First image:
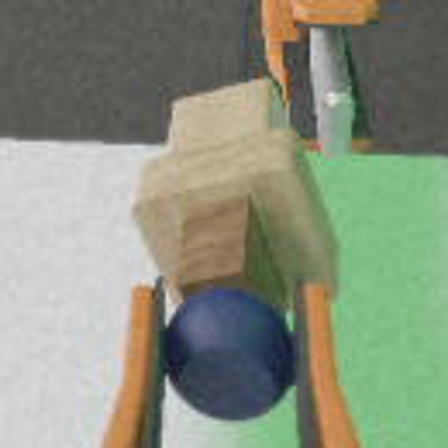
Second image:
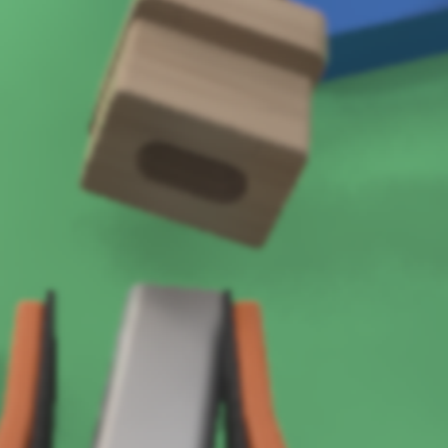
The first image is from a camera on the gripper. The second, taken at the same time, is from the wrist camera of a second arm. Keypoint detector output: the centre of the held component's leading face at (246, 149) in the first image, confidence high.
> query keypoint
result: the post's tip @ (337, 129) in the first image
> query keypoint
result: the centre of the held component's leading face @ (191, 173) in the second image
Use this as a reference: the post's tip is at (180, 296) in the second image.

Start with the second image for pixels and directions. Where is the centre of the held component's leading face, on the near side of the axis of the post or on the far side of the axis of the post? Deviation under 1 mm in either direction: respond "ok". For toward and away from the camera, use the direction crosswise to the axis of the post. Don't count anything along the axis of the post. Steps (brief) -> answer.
The second image: leading end at (191, 173), post at (180, 296)
The first image: leading end at (246, 149), post at (337, 129)
Let g be the gap along the axis, d the offset away from the second image's camera, and s the offset to the right in the second image
s ≈ -1.5 mm
In the second image it looks 13.7 mm out along the axis: 0.63 g - 0.77 d - 0.01 s = 13.7
In the first image it looks -14.1 mm across the axis (right is positive): 1.0 d - 0.03 s = -14.1
Solving: g = 4.4 mm, d = -14.1 mm
Answer: Near side
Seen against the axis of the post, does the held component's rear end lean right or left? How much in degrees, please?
1° left
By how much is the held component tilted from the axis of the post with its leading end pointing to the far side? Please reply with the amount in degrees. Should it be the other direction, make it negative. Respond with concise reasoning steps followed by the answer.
Leading end at (191, 173)
30 mm back along its center line: (213, 35)
If it were straight, that would be at (215, 48)
The difference has a component of 12.0 px to the near side
At about 6.71 px/mm, that's 12.0 / 6.71 = 1.8 mm
Its rear end leans asin(1.8 / 30) = 3° that way, so its leading end points to the far side
Answer: +3
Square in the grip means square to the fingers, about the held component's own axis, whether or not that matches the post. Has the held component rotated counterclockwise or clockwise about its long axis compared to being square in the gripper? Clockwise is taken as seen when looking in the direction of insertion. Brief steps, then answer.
Across its leading end, its midline runs from (94, 140) to (286, 205)
Square in the fingers, that would run from (90, 165) to (293, 180)
So it's rolled about 18° counterclockwise
Answer: Counterclockwise
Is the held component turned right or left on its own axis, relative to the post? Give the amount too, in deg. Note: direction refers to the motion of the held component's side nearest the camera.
18° right
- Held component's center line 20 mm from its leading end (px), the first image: (239, 232)
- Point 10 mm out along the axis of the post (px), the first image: (342, 168)
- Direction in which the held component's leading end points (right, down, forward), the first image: [0.05, -0.56, 0.82]
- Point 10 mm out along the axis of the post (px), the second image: (190, 245)
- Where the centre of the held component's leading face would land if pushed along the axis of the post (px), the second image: (186, 195)
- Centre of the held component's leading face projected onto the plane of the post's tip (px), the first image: (245, 132)
